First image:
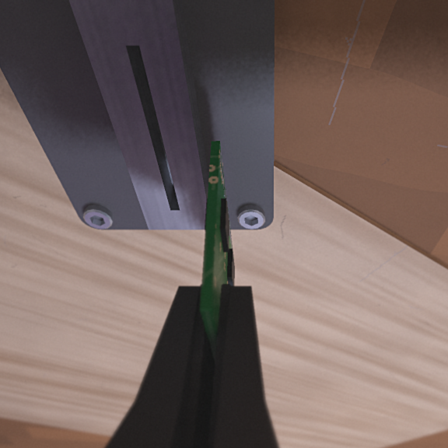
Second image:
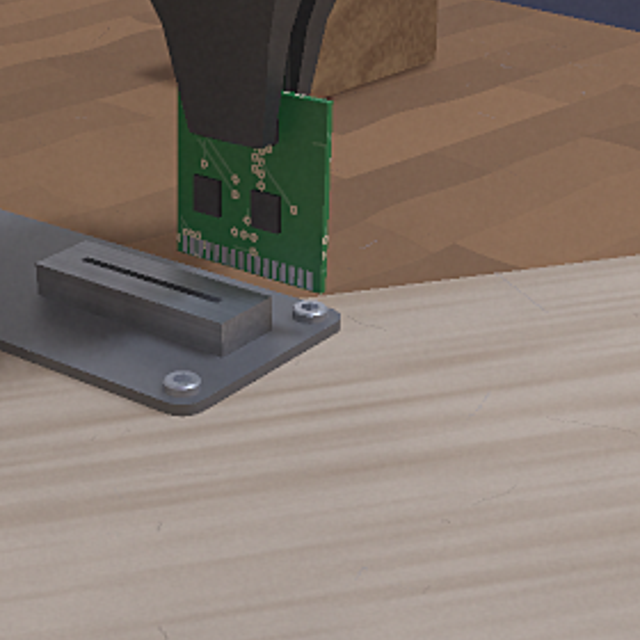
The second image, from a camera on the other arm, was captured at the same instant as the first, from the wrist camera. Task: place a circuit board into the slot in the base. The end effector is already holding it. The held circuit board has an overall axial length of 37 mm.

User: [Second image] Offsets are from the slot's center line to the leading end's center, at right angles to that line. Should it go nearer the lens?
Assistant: No
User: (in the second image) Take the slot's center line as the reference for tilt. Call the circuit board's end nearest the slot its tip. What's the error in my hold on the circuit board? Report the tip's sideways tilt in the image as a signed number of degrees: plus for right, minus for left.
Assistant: -1.6°
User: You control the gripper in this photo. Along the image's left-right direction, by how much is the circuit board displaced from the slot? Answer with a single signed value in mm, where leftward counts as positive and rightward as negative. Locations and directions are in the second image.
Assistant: -19 mm
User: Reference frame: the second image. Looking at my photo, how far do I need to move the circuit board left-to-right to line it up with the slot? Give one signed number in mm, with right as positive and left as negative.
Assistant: -19 mm
